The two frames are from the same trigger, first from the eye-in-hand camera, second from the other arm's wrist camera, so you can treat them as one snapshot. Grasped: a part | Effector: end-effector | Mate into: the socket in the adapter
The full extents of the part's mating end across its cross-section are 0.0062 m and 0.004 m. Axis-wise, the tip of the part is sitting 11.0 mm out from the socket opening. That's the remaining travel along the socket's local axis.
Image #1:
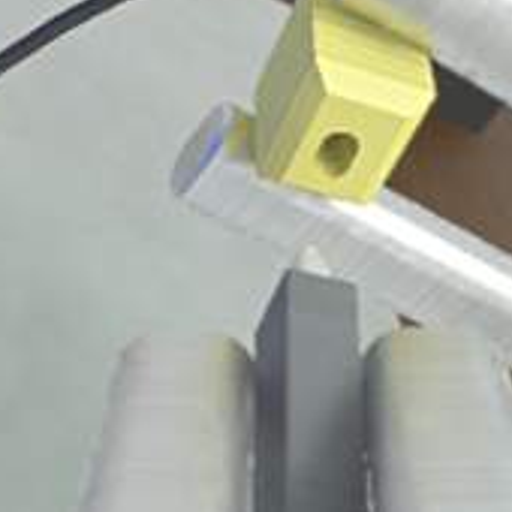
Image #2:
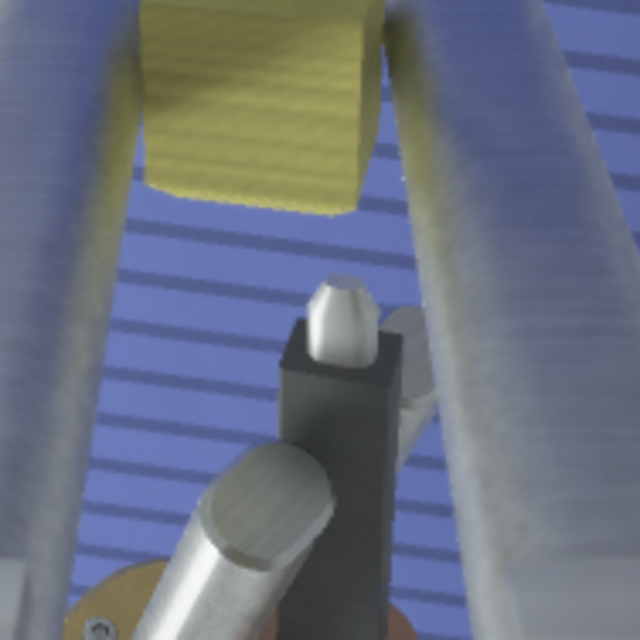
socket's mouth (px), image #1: (335, 155)
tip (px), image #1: (303, 258)
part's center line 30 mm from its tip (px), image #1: (308, 492)
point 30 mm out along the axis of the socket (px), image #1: (354, 367)
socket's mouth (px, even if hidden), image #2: (280, 175)
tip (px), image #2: (344, 281)
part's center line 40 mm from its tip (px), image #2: (333, 612)
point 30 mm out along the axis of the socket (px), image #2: (276, 458)
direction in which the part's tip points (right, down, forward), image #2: [0.00, -0.90, -0.44]
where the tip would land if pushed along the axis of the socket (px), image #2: (348, 171)
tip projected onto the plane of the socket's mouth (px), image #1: (299, 187)
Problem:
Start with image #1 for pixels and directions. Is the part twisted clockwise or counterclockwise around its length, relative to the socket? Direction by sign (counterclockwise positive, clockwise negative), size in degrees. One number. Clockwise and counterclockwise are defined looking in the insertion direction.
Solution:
3
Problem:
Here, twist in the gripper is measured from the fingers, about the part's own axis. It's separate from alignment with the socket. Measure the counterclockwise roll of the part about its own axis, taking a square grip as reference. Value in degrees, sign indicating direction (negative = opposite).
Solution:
-21
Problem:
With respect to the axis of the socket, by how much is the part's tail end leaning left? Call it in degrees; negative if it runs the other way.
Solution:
2
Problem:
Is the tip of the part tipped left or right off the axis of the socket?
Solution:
right
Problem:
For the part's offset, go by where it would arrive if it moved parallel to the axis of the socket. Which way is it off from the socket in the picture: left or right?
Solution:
Left
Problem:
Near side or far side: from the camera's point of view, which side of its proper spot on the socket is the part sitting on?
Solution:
Far side
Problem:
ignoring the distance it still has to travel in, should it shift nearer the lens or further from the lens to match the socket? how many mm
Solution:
nearer the lens, 4 mm
